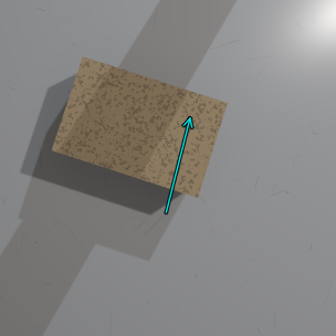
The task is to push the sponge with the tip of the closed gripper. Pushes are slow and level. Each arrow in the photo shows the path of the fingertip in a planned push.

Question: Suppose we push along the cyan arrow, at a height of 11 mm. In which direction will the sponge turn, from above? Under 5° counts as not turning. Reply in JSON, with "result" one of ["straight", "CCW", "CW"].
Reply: {"result": "CCW"}
